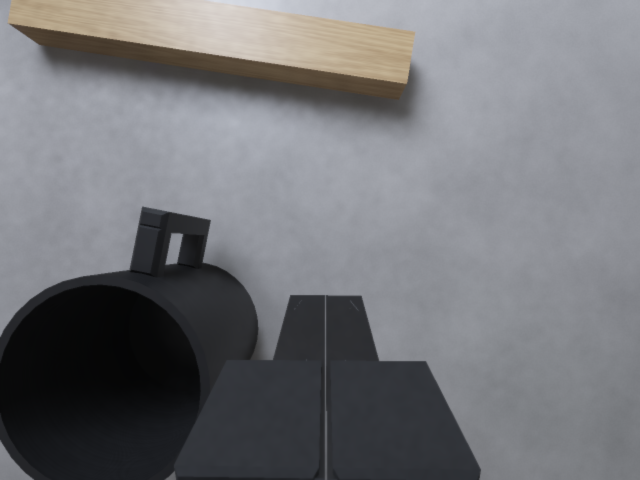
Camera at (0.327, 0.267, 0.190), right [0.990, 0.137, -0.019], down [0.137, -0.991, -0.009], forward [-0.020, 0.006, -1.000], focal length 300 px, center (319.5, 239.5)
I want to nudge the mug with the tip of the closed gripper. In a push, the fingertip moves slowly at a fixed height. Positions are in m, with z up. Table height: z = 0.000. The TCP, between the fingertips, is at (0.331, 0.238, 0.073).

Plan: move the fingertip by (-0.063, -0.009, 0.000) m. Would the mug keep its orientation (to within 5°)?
No
